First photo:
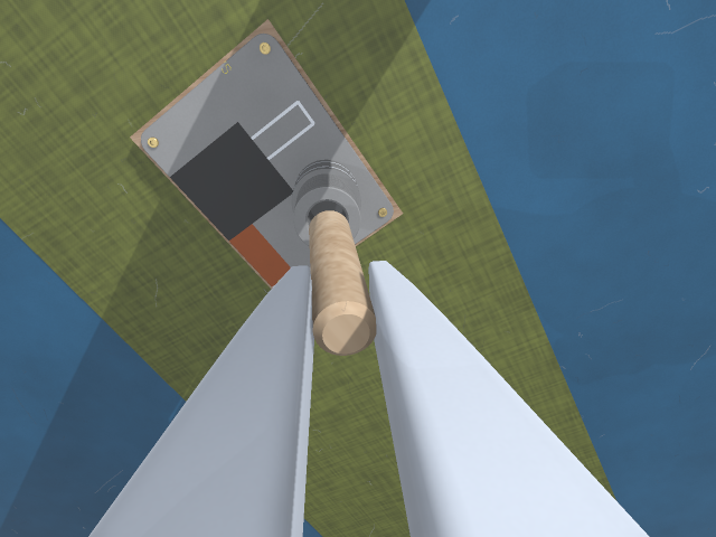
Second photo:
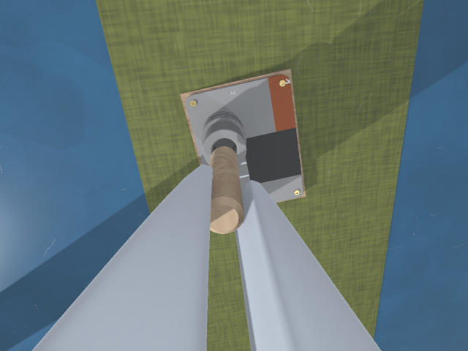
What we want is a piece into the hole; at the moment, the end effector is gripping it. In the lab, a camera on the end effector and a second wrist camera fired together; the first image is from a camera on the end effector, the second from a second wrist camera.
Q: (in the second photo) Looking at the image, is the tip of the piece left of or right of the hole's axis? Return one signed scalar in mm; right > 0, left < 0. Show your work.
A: Tip at (224, 157), hole at (224, 150)
Gap along the axis ≈ 10.4 mm
Pushed straight in, it lands at (223, 151)
Its miss has a component of 1.4 px left
Scale that way ≈ 1.78 px/mm
Offset = 1.4 / 1.78 = 0.8 mm
Final answer: -0.8
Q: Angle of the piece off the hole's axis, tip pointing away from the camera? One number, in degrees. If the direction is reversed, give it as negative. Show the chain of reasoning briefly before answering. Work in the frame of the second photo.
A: If it were straight, the piece would be seen about 20° from end-on
It's seen about 18° from end-on
Its tail end leans 20 - 18 = 2° closer to the camera, so its tip points farther from the camera
Final answer: 2
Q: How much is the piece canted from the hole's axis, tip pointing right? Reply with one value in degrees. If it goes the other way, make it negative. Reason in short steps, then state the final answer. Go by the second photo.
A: Tip at (224, 157)
50 mm back along its center line: (223, 200)
If it were straight, that would be at (227, 205)
The difference has a component of 3.6 px left
At about 2.78 px/mm, that's 3.6 / 2.78 = 1.3 mm
Its tail end leans asin(1.3 / 50) = 1° that way, so its tip points right
Final answer: 1
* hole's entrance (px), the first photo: (327, 220)
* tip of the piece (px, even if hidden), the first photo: (329, 228)
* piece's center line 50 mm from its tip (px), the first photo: (341, 303)
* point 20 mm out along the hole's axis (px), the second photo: (226, 163)
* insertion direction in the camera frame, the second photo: [-0.06, -0.40, 0.91]
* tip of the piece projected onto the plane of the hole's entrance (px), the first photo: (328, 218)
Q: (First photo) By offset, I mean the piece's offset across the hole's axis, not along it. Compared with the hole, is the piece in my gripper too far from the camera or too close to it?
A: It's too close to the camera.
